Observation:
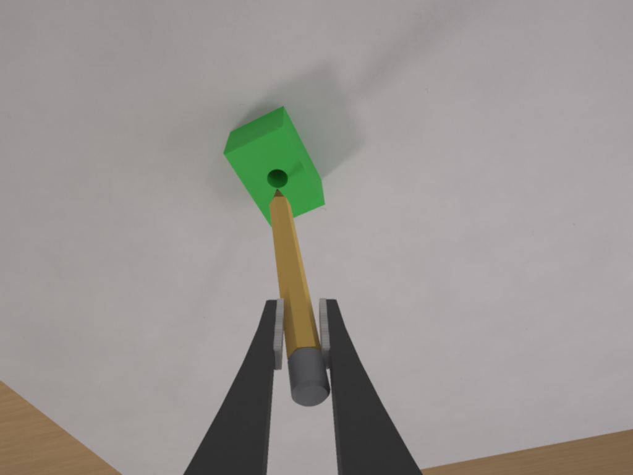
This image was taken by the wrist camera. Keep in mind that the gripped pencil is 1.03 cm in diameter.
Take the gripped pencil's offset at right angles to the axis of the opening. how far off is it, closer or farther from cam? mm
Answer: farther, 4.0 mm
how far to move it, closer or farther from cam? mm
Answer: closer, 4.0 mm
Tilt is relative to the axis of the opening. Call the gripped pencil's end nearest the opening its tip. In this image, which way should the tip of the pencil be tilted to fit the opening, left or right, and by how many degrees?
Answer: Right, 5 degrees
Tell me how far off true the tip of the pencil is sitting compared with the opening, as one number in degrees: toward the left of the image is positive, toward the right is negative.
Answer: 5°
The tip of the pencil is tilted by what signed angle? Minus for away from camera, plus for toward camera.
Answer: -5°
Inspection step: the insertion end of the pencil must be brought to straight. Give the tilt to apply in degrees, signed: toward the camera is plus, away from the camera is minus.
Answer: 5°
